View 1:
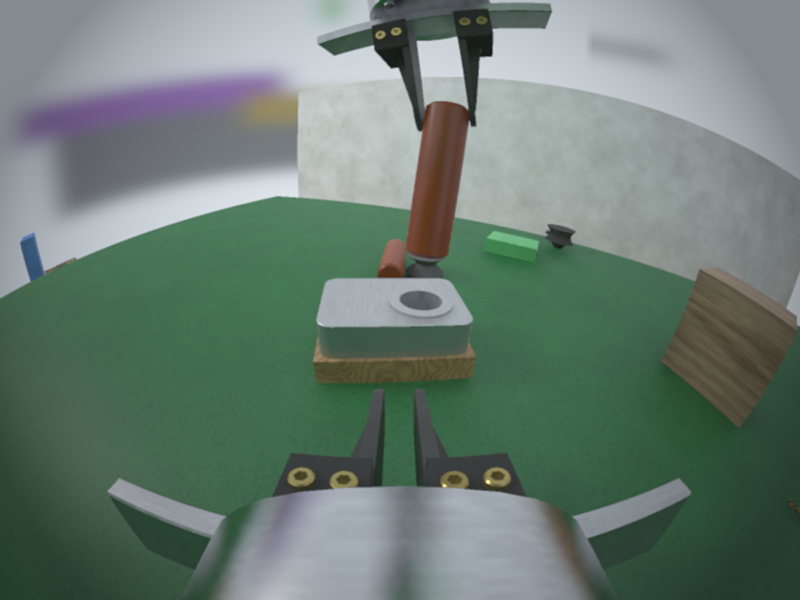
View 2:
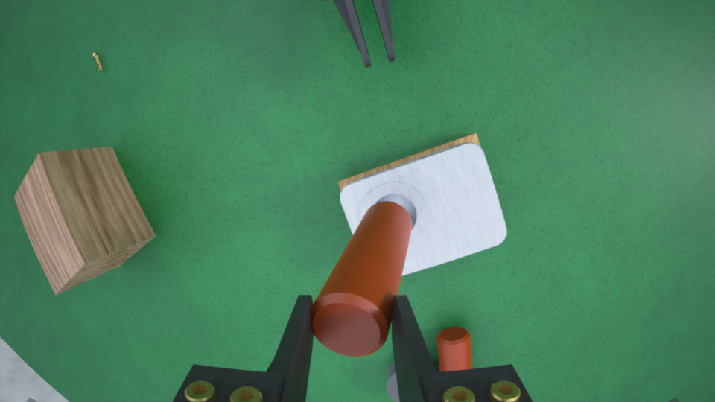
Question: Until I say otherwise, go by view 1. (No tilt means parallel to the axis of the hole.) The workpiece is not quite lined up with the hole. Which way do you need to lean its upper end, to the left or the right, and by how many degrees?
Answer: To the left, 4.1°
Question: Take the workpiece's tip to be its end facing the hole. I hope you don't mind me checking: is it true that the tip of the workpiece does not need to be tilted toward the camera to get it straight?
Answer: Yes
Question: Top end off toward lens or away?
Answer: away
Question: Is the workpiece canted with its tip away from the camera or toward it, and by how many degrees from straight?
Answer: Tip toward the camera, 8.7°
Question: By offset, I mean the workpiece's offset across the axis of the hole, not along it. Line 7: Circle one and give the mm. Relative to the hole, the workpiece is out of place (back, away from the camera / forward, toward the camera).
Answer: Forward, toward the camera, 2.6 mm
